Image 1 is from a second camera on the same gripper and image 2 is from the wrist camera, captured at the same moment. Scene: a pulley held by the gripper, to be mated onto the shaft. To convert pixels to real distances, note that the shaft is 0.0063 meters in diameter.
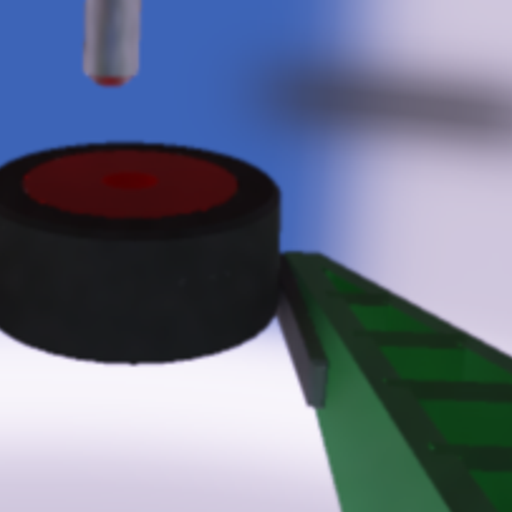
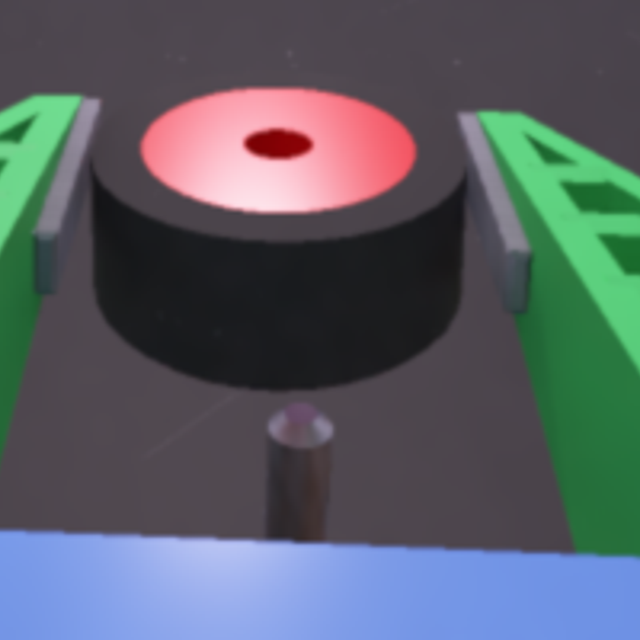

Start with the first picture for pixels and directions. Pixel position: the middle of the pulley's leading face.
(130, 180)

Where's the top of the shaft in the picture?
(110, 83)

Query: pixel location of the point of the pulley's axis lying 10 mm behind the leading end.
(129, 259)

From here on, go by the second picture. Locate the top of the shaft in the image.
(301, 413)

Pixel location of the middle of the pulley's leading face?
(277, 280)

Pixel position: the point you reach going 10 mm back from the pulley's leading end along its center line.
(277, 187)

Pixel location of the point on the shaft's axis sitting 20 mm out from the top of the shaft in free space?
(310, 225)

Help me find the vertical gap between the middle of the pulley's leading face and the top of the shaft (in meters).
0.0126 m

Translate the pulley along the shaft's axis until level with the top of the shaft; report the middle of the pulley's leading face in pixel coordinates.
(272, 395)

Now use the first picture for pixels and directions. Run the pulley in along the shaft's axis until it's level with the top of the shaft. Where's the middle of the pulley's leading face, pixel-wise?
(134, 78)

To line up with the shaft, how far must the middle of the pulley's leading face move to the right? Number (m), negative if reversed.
-0.0028

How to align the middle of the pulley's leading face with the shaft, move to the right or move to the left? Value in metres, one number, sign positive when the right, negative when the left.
-0.0028

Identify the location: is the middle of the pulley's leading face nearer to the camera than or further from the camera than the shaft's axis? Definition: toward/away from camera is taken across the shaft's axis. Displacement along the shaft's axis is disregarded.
Further

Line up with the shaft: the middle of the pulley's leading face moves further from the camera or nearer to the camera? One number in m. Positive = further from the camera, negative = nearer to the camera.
-0.0027

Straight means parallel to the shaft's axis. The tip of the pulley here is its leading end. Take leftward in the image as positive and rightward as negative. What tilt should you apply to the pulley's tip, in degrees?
-2°

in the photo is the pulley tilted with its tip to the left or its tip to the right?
left

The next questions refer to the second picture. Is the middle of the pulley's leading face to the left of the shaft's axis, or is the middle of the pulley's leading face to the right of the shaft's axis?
Left

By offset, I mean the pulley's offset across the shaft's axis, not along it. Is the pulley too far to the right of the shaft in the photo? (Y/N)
N

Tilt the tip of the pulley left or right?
Left
